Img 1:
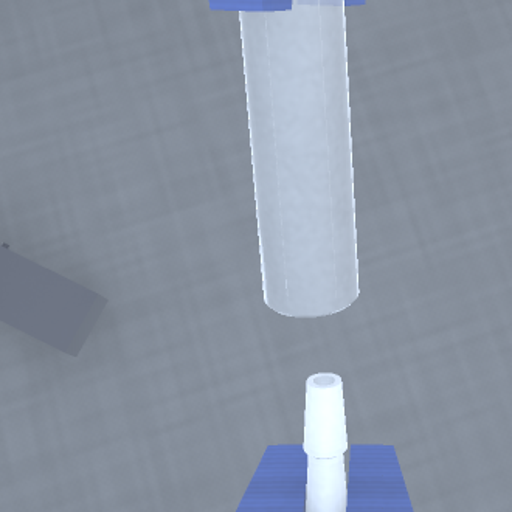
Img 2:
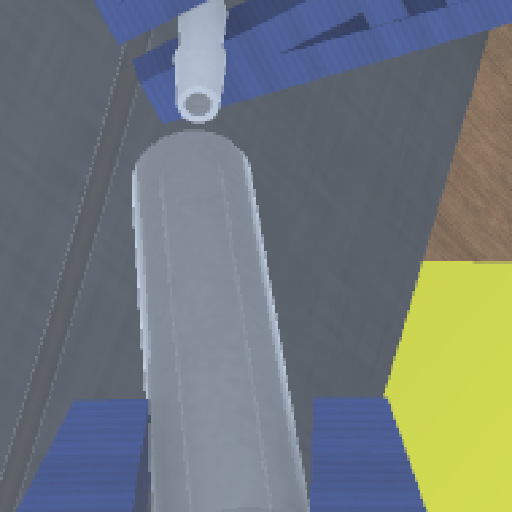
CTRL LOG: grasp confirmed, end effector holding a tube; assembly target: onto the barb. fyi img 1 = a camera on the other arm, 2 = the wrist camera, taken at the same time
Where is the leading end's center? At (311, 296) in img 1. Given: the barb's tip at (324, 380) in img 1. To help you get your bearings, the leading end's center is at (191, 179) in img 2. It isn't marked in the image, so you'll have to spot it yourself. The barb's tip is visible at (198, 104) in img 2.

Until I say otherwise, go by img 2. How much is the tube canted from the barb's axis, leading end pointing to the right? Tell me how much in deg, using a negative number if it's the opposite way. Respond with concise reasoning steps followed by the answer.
Leading end at (191, 179)
30 mm back along its center line: (226, 468)
If it were straight, that would be at (177, 474)
The difference has a component of 48.2 px to the right
At about 17.07 px/mm, that's 48.2 / 17.07 = 2.8 mm
Its tail end leans asin(2.8 / 30) = 5° that way, so its leading end points to the left
Answer: -5

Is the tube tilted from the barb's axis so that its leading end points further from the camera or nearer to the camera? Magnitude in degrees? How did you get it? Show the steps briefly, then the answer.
Leading end at (191, 179)
30 mm back along its center line: (226, 468)
If it were straight, that would be at (177, 474)
The difference has a component of 4.6 px nearer to the camera
At about 12.93 px/mm, that's 4.6 / 12.93 = 0.4 mm
Its tail end leans asin(0.4 / 30) = 1° that way, so its leading end points further from the camera
Answer: Further, 1°

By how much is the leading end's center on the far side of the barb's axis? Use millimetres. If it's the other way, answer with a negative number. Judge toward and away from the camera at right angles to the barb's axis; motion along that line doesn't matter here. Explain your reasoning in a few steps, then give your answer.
Img 2: leading end at (191, 179), barb at (198, 104)
Img 1: leading end at (311, 296), barb at (324, 380)
Let g be the gap along the axis, d the offset away from img 2's camera, and s the offset to the right in img 2
s ≈ -0.3 mm
In img 2 it looks 5.5 mm out along the axis: 0.54 g + 0.84 d = 5.5
In img 1 it looks 7.7 mm out along the axis: 0.9 g + 0.23 d - 0.37 s = 7.7
Solving: g = 8.1 mm, d = 1.3 mm
Answer: 1.3

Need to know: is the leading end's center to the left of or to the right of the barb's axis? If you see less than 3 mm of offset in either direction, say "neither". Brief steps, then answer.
Leading end at (191, 179), barb at (198, 104)
Gap along the axis ≈ 8.1 mm
Pushed straight on, it lands at (194, 118)
Its miss has a component of 3.6 px to the left
Scale that way ≈ 12.87 px/mm
Offset = 3.6 / 12.87 = 0.3 mm
Answer: neither

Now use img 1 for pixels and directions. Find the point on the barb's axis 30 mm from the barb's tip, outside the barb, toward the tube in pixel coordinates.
(317, 66)

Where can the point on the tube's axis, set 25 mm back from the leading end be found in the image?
(293, 33)

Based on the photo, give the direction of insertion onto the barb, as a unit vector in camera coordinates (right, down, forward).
[0.00, 0.97, 0.25]

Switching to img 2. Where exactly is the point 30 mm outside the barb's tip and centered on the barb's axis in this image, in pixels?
(187, 363)

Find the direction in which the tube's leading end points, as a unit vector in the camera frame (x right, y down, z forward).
[-0.16, -0.43, 0.89]

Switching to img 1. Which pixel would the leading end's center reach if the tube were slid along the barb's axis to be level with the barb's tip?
(313, 376)

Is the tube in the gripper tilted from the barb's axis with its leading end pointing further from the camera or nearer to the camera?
Further

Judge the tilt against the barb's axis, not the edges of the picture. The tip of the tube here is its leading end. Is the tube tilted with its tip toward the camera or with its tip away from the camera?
It's tilted 5° with its tip away from the camera.

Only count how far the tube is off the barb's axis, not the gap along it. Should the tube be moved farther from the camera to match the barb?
No

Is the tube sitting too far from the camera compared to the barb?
Yes
